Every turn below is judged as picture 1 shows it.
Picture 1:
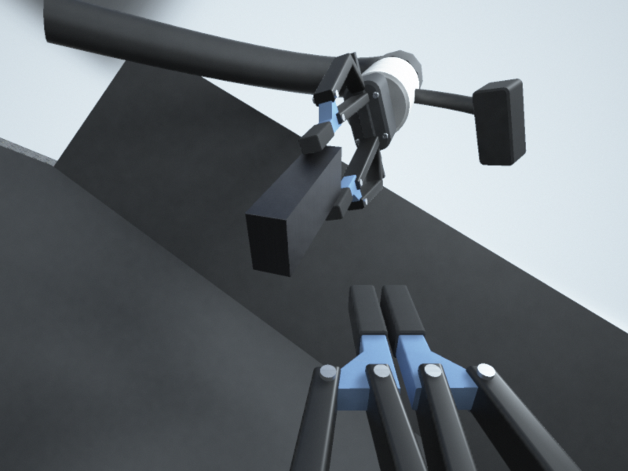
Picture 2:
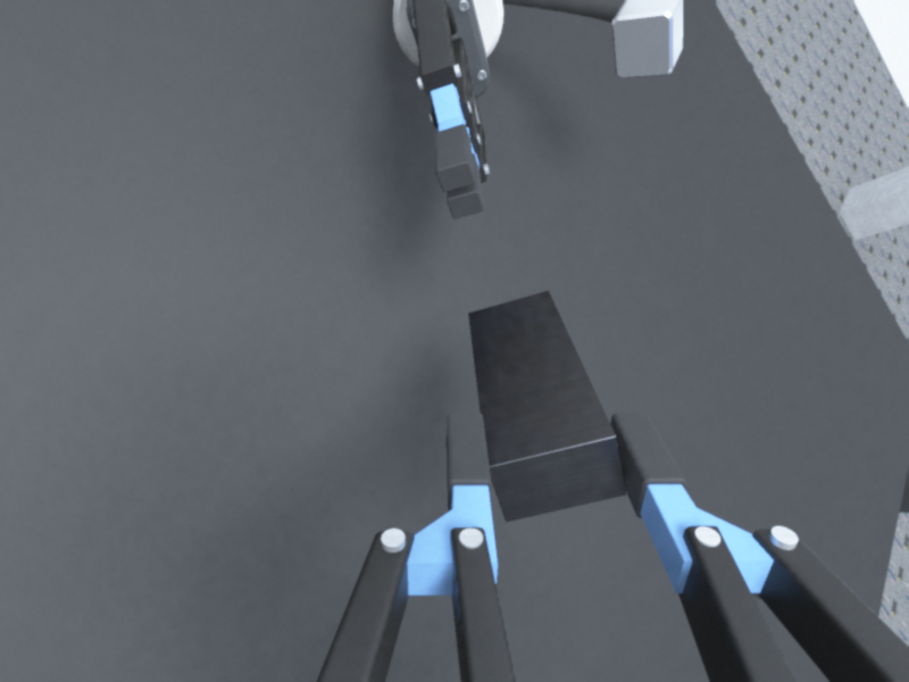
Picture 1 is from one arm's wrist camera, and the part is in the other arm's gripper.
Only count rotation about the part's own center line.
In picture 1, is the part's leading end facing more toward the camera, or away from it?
toward
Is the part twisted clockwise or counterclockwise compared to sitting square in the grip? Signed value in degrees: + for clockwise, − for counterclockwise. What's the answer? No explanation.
+17.3
